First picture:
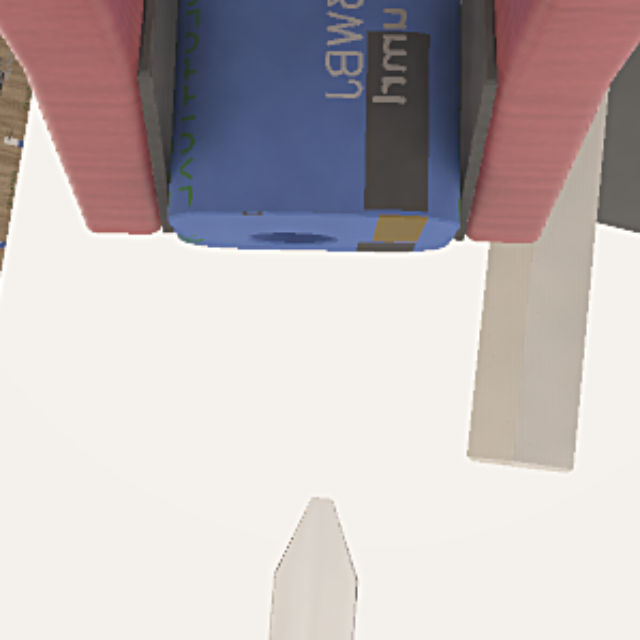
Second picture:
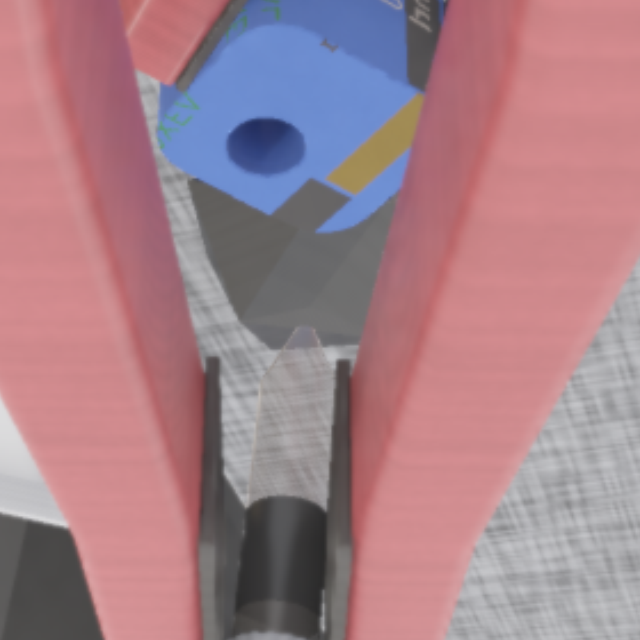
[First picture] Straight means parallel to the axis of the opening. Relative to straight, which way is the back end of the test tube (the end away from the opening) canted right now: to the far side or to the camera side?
Far side

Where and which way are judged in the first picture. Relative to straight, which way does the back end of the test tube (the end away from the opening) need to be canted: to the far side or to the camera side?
Camera side

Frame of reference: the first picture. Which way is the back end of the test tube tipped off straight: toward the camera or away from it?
The back end is tipped away from the camera.

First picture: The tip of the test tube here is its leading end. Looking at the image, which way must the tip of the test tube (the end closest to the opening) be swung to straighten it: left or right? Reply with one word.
left

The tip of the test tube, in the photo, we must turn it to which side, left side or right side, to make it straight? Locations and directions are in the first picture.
left

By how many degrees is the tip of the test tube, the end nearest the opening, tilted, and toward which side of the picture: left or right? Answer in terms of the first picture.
3° to the right

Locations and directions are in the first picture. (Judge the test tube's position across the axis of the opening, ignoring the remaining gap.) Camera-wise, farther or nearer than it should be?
Nearer

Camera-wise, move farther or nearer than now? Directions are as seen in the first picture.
Farther

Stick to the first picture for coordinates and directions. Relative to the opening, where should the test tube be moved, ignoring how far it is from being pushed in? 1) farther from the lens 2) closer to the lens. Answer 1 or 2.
1

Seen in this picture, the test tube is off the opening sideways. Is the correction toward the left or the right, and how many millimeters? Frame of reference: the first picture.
Toward the left, 3.6 mm

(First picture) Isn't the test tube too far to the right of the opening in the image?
Yes
